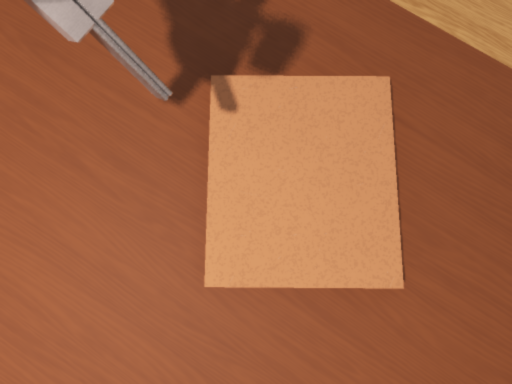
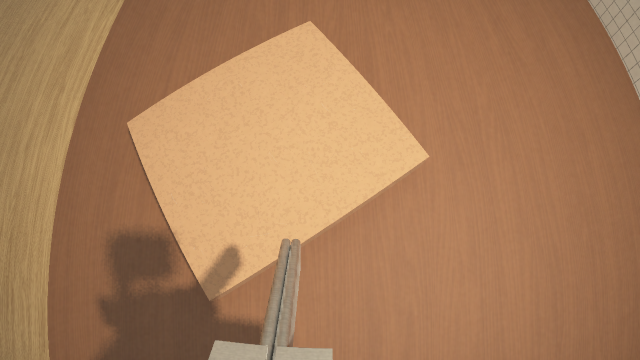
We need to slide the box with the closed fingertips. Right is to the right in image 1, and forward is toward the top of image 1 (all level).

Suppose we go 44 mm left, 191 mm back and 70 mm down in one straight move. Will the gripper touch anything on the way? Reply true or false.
false
